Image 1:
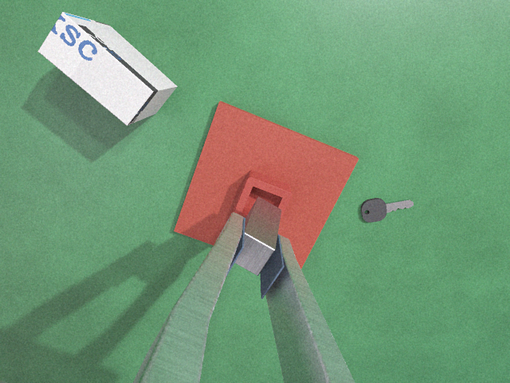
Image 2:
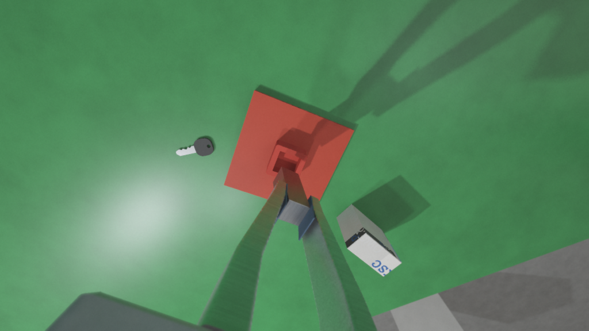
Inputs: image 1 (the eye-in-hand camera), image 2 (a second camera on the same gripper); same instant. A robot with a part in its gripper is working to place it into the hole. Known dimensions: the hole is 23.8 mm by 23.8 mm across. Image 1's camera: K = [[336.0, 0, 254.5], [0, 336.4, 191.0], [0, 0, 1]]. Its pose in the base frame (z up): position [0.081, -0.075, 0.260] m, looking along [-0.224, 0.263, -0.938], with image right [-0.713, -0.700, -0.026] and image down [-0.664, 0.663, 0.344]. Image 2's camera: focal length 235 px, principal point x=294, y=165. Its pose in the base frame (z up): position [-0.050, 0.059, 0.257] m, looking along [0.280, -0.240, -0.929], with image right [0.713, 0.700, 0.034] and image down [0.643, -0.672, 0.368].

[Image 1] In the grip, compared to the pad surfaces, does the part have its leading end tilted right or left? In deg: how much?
Right, 9°
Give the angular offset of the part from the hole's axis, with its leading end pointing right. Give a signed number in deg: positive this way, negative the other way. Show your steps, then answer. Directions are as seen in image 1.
Leading end at x=263, y=213
50 mm back along its center line: x=253, y=247
If it were straight, that would be at x=263, y=251
The difference has a component of 10.0 px left
At about 1.85 px/mm, that's 10.0 / 1.85 = 5.4 mm
Its back end leans asin(5.4 / 50) = 6° that way, so its leading end points right
So: 6
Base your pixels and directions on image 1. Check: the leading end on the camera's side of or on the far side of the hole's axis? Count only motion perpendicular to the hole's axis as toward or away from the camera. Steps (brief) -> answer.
Image 1: leading end at x=263, y=213, hole at x=261, y=205
Image 2: leading end at x=285, y=177, hole at x=286, y=164
Let g be the gap along the axis, d the offset away from image 1's camera, and s the offset to the right in image 1
s ≈ 1.3 mm
In image 1 it looks 5.4 mm out along the axis: 0.38 g + 0.92 d - 0.01 s = 5.4
In image 2 it looks 12.5 mm out along the axis: 0.36 g - 0.93 d = 12.5
Solving: g = 24.2 mm, d = -4.1 mm
So: Camera's side
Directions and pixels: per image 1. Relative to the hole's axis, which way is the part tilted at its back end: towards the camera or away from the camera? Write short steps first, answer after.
Leading end at x=263, y=213
50 mm back along its center line: x=253, y=247
If it were straight, that would be at x=263, y=251
The difference has a component of 3.6 px towards the camera
At about 1.63 px/mm, that's 3.6 / 1.63 = 2.2 mm
Its back end leans asin(2.2 / 50) = 3° that way, so its leading end points away from the camera
So: Towards
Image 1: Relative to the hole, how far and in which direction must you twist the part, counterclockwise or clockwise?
Twist it 7° counterclockwise.
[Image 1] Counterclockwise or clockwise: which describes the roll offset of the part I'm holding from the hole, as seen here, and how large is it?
Clockwise, 7°.
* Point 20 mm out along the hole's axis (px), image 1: x=261, y=216
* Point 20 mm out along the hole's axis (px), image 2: x=286, y=172
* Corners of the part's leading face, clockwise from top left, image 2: x=281, y=166, x=298, y=173, x=289, y=188, x=272, y=181
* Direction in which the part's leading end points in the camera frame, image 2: [-0.14, -0.41, 0.90]
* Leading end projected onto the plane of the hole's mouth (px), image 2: x=285, y=168
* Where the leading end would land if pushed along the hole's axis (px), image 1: x=263, y=200
